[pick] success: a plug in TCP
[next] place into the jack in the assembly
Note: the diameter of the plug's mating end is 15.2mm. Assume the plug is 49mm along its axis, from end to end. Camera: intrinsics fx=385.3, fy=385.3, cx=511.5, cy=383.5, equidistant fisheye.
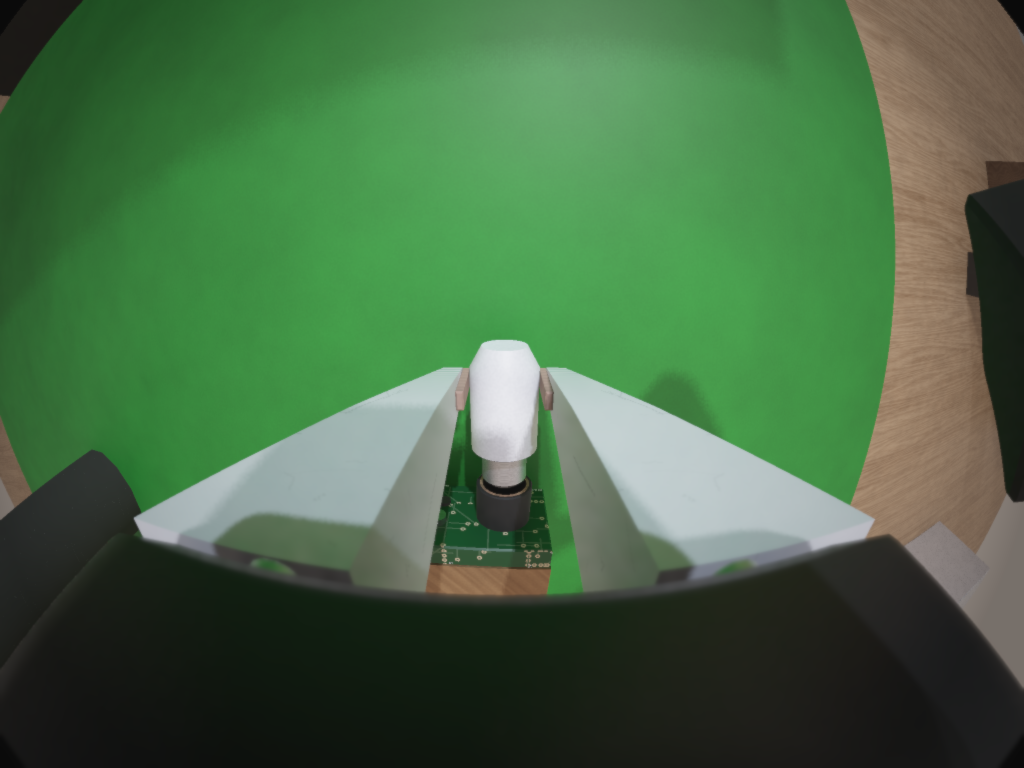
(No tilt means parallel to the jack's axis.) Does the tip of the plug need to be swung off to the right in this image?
No.

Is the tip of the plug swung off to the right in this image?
Yes.

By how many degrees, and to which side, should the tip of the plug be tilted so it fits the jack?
2° to the left
